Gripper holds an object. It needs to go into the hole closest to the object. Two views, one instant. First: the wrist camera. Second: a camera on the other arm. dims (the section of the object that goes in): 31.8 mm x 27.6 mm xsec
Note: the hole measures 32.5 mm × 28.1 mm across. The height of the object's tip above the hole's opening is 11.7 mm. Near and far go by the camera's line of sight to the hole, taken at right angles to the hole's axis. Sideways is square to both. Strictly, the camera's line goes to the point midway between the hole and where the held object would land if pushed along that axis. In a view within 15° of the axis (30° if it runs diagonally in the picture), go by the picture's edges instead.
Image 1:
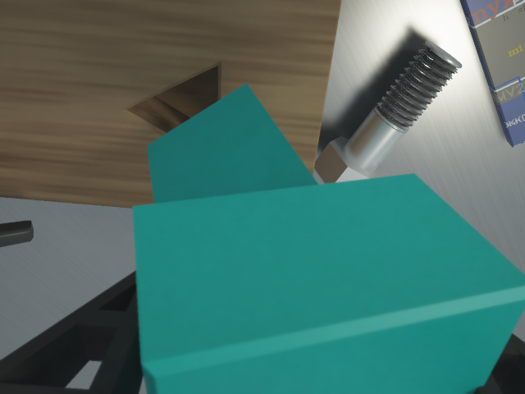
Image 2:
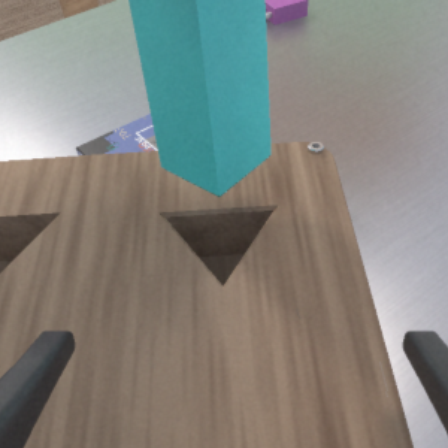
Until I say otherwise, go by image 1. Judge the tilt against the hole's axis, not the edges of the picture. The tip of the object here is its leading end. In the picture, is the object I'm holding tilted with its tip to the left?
Yes

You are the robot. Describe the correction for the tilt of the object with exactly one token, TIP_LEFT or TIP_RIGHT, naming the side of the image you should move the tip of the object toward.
TIP_RIGHT

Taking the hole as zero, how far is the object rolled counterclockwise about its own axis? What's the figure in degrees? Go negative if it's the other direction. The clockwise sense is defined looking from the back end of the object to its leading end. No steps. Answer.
2

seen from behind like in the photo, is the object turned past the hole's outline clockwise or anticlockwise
anticlockwise

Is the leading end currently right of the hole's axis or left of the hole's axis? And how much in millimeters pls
Right, 9.3 mm

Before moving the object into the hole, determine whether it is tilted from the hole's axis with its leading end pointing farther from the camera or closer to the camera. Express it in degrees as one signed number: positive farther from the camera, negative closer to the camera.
8
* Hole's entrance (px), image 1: (186,116)
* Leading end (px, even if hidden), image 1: (212,138)
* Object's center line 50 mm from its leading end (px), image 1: (259,251)
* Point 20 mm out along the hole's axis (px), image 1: (172,148)
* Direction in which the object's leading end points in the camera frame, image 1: [-0.27, -0.54, 0.80]
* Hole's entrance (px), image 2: (220,233)
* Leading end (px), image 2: (217,175)
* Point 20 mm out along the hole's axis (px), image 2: (215,171)
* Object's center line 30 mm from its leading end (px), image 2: (201,42)
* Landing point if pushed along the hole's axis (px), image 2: (220,210)
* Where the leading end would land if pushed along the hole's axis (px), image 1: (218,120)
